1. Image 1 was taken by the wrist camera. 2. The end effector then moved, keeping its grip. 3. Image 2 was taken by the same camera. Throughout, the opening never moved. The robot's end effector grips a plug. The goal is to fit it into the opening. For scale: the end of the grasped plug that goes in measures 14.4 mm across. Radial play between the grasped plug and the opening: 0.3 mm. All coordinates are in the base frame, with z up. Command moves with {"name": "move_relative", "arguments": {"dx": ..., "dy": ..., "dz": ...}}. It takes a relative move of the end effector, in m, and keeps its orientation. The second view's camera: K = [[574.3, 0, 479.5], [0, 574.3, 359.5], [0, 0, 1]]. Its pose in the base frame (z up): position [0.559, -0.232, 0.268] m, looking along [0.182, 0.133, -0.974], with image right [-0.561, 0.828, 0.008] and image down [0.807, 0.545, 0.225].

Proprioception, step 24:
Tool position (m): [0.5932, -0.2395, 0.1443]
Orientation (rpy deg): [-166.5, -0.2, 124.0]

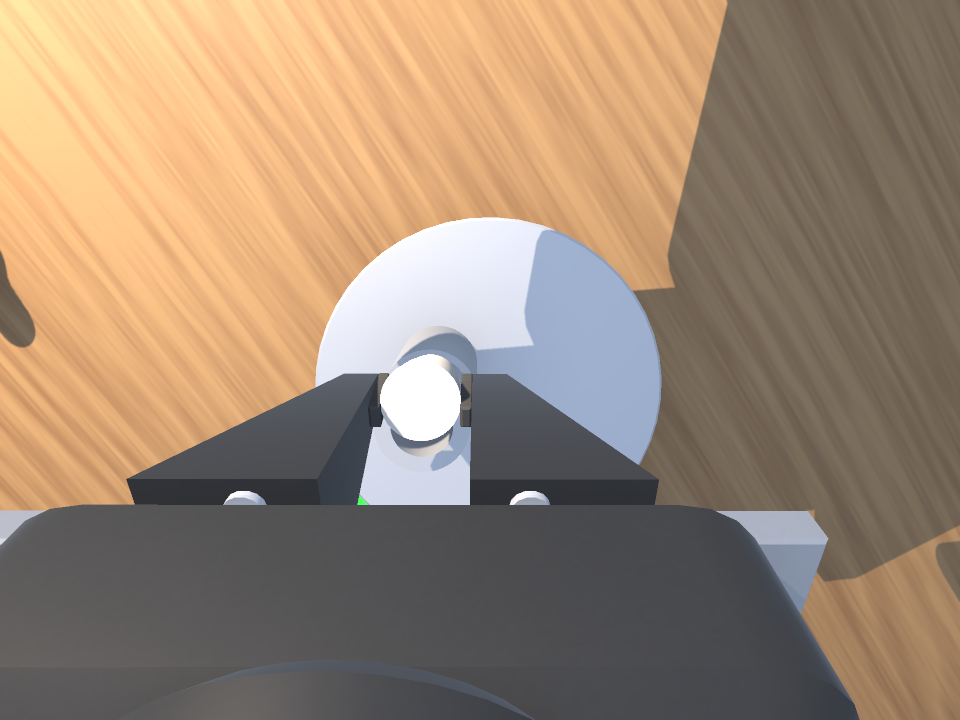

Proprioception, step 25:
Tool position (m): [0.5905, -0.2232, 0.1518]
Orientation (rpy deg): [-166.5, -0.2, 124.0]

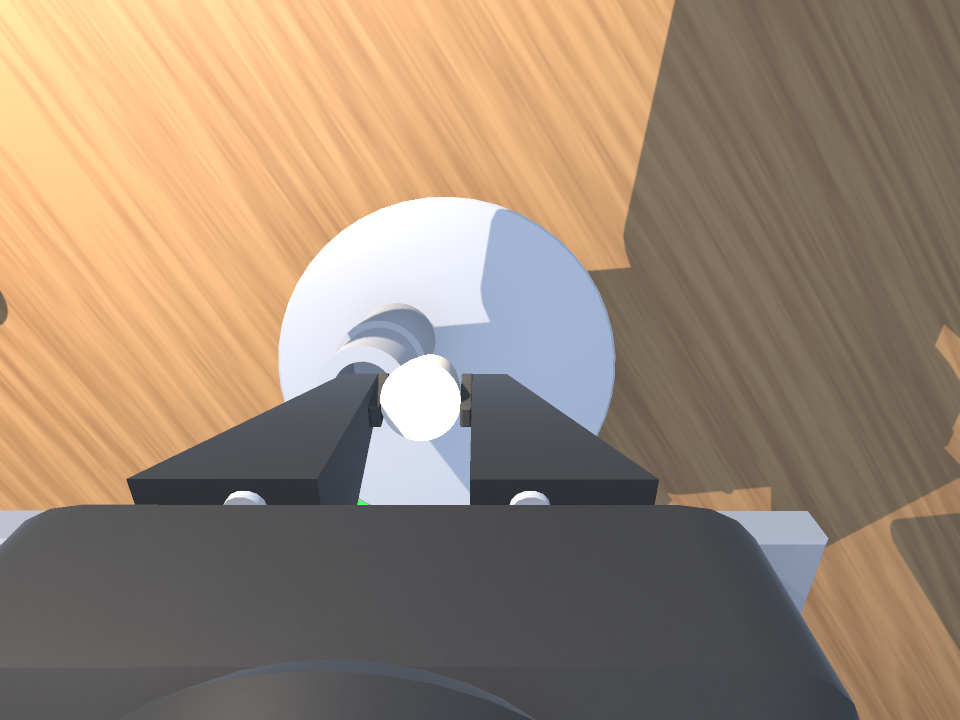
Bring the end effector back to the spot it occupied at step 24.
{"name": "move_relative", "arguments": {"dx": 0.0027, "dy": -0.0163, "dz": -0.0075}}
